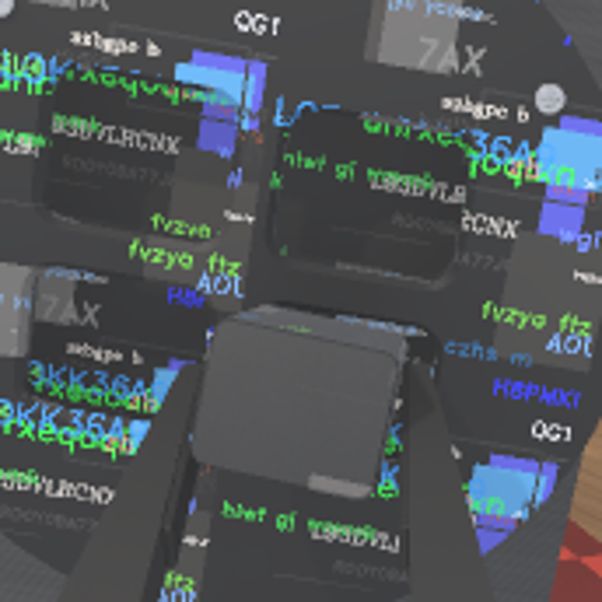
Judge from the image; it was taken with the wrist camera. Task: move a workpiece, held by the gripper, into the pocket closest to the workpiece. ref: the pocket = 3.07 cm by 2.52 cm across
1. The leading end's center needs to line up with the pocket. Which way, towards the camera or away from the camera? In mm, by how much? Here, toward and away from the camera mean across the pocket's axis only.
2.8 mm away
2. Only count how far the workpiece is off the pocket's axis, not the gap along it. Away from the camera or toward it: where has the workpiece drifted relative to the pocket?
Toward it
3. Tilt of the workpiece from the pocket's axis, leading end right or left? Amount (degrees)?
4° right
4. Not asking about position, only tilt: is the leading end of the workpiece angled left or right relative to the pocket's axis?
right
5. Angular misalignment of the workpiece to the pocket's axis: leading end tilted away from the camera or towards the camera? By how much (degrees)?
14° away
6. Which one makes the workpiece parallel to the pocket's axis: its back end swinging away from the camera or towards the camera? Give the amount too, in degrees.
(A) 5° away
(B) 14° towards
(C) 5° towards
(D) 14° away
D
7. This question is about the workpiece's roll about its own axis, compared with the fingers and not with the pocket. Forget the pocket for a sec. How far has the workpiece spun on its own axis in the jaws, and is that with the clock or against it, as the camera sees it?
12 degrees with the clock
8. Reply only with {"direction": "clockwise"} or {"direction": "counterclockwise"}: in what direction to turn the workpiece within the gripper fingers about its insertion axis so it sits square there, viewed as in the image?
{"direction": "counterclockwise"}
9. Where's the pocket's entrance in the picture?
(339, 388)
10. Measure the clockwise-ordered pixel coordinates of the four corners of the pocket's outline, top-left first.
(261, 304), (440, 334), (414, 469), (241, 440)
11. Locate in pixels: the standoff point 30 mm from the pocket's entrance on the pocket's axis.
(327, 457)
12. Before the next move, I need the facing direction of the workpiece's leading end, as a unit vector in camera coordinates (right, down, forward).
[0.03, -0.05, 1.00]
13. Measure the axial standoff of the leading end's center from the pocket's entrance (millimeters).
5.3
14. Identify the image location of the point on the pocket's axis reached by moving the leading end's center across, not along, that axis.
(337, 399)
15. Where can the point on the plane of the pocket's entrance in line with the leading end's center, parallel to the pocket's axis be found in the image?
(322, 369)
